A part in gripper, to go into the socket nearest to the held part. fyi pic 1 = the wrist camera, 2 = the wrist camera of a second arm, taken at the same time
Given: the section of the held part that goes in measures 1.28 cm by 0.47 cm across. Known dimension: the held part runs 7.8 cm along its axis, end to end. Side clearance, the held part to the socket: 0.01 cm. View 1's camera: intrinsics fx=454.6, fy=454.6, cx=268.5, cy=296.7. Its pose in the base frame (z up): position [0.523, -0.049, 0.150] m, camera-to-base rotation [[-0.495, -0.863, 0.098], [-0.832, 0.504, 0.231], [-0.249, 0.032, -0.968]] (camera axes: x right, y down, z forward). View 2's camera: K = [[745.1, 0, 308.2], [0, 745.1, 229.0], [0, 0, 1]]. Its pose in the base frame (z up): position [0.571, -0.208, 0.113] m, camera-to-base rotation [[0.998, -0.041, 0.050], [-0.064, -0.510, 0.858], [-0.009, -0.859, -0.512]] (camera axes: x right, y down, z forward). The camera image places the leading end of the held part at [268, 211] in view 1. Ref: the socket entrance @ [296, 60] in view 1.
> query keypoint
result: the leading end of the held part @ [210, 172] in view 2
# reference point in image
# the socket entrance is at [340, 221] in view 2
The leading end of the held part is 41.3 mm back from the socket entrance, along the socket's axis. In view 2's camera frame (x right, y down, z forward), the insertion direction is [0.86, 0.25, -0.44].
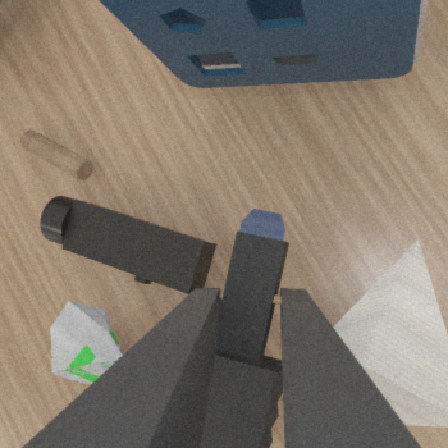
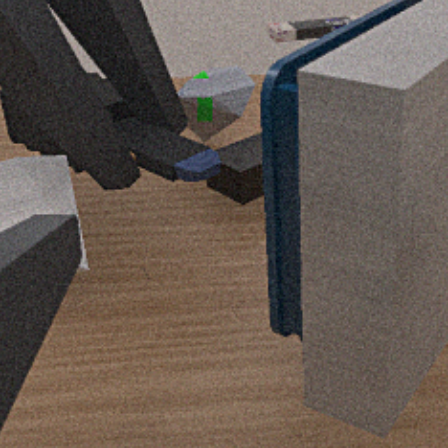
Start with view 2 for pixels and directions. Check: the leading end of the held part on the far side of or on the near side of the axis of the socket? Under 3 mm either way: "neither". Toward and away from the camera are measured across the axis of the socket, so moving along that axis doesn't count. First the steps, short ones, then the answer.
View 2: tip at [210, 172], socket at [340, 221]
View 1: tip at [268, 211], socket at [296, 60]
Let g be the gap along the axis, d the offset away from view 2's camera, and s the offset downward in view 2
s ≈ -3.4 mm
In view 2 it looks 36.1 mm out along the axis: 0.92 g - 0.4 d = 36.1
In view 1 it looks -5.4 mm across the axis (right is positive): -0.7 d + 0.71 s = -5.4
Solving: g = 41.1 mm, d = 4.3 mm
=> far side

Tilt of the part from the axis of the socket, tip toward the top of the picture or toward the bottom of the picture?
down

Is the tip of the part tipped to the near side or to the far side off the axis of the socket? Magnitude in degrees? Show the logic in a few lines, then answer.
Tip at [210, 172]
30 mm back along its center line: [137, 141]
If it were straight, that would be at [124, 148]
The difference has a component of 9.8 px to the far side
At about 2.38 px/mm, that's 9.8 / 2.38 = 4.1 mm
Its rear end leans asin(4.1 / 30) = 8° that way, so its tip points to the near side
=> near side, 8°

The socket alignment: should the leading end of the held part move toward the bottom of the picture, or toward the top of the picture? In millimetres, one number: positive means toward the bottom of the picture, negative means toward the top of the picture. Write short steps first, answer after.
Tip at [210, 172], socket at [340, 221]
Gap along the axis ≈ 41.3 mm
Pushed straight in, it lands at [350, 209]
Its miss has a component of 14.3 px toward the top of the picture
Scale that way ≈ 4.25 px/mm
Offset = 14.3 / 4.25 = 3.4 mm
=> 3.4
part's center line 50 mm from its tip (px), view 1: [230, 383]
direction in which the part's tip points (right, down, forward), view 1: [0.22, -0.97, -0.08]
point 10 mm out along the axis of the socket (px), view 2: [303, 211]
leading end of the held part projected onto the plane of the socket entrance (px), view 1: [276, 60]
